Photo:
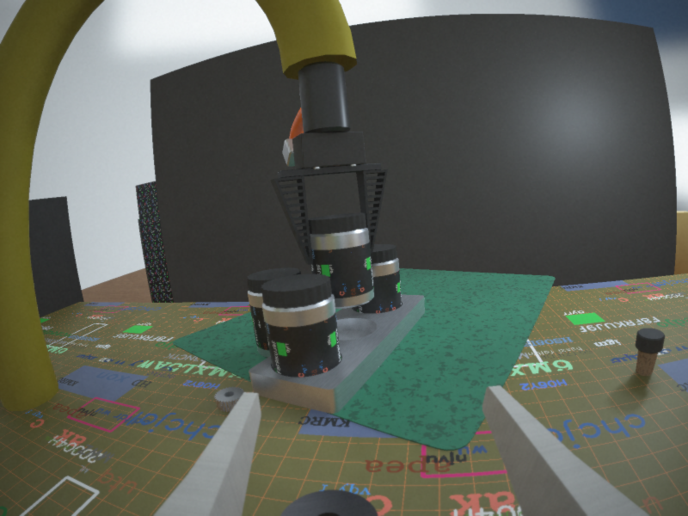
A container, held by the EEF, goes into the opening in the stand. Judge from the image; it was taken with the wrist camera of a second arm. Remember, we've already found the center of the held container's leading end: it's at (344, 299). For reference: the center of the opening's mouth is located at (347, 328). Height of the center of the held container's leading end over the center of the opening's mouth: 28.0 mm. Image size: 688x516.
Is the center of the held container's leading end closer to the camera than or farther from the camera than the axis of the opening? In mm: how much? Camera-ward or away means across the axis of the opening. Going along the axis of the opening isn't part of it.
Unclear from this view: somewhere between 7.0 mm closer and 5.0 mm farther. A closer look or another angle would help.
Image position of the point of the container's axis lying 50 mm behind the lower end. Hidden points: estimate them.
(339, 245)
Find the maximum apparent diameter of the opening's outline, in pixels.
60 px
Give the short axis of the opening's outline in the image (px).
21 px
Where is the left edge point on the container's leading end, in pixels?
(317, 302)
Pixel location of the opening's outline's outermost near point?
(348, 339)
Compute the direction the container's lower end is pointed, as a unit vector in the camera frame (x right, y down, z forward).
[0.10, 0.98, 0.18]
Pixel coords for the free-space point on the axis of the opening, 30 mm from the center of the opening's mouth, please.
(344, 297)
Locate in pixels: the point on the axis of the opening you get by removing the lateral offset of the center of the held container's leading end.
(344, 299)
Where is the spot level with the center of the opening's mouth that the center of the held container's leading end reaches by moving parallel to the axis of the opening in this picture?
(347, 328)
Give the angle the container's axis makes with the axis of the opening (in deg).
0°
